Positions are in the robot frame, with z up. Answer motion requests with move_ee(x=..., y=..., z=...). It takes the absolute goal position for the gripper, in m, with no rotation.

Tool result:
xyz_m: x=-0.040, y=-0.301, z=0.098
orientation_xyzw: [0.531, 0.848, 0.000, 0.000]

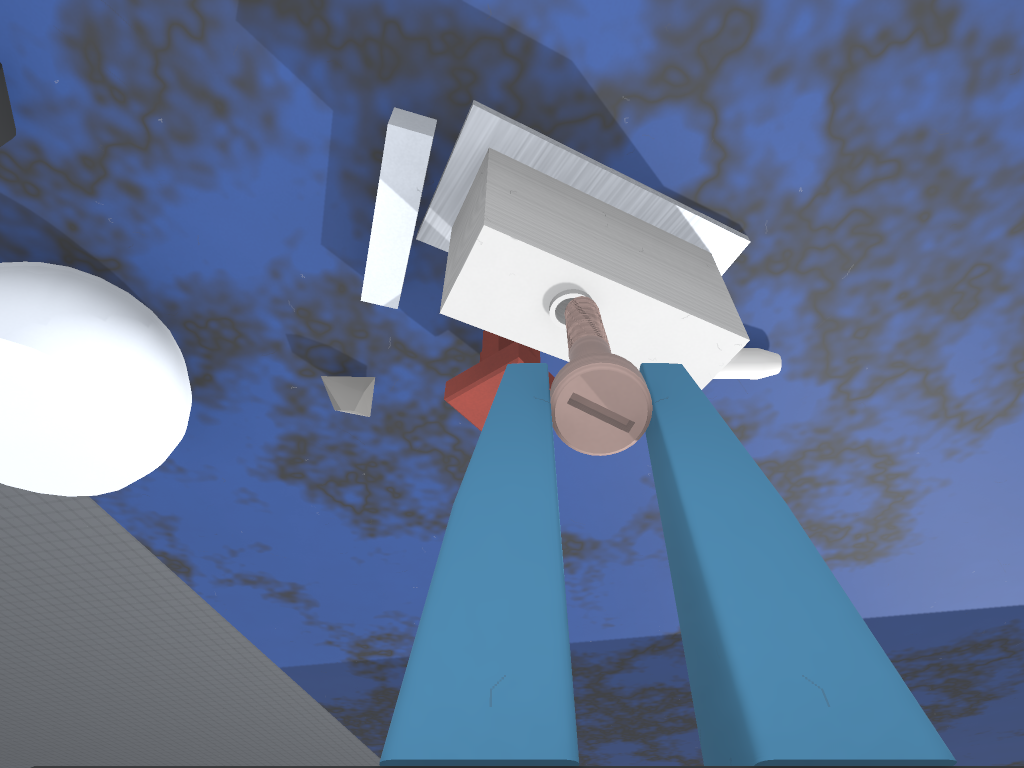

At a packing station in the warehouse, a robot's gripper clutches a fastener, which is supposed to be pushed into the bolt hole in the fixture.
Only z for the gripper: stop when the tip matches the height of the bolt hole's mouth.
move_ee(x=-0.040, y=-0.301, z=0.088)
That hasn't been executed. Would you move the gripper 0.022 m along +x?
move_ee(x=-0.018, y=-0.301, z=0.098)
